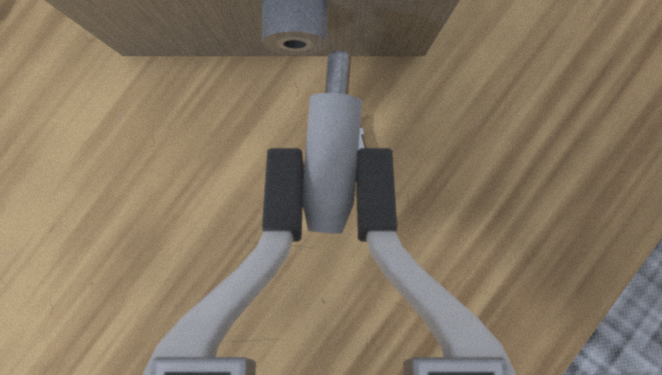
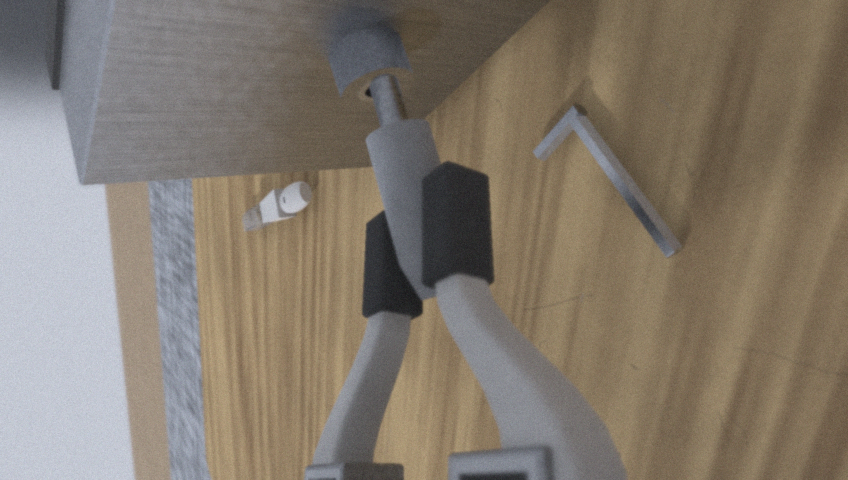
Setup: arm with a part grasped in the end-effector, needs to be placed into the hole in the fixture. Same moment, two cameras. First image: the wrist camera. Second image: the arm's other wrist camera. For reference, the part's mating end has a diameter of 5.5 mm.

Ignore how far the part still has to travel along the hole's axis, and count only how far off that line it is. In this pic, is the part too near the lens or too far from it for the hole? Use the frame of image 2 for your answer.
Too near

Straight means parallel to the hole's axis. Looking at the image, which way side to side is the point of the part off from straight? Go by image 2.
Right

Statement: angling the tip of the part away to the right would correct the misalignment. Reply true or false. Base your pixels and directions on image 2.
false

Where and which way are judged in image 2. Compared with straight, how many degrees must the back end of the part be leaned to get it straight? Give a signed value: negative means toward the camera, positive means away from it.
-4°
